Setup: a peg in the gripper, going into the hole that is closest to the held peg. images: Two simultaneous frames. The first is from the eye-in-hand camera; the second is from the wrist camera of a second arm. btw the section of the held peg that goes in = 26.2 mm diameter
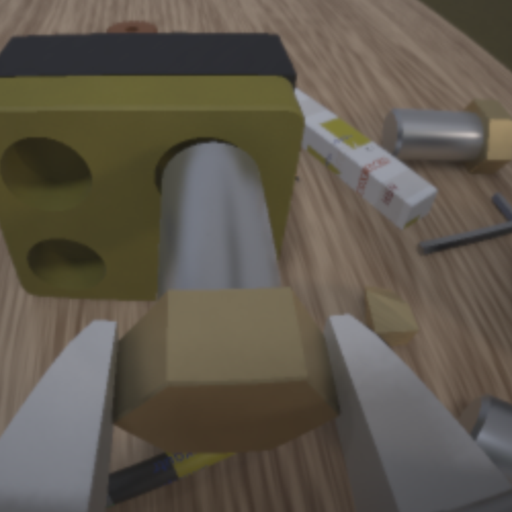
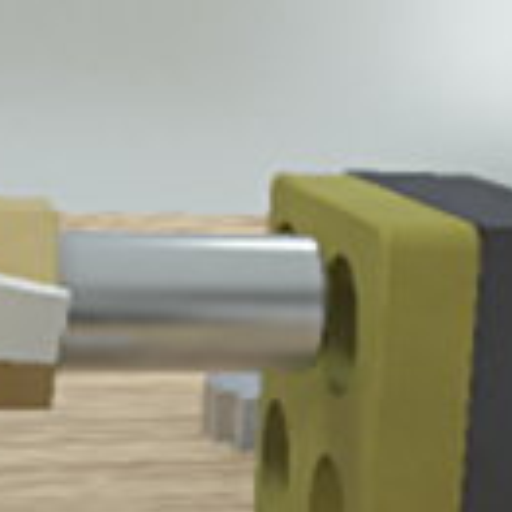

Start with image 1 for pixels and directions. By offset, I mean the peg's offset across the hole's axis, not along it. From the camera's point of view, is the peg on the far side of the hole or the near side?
The near side
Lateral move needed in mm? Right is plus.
-2.0 mm
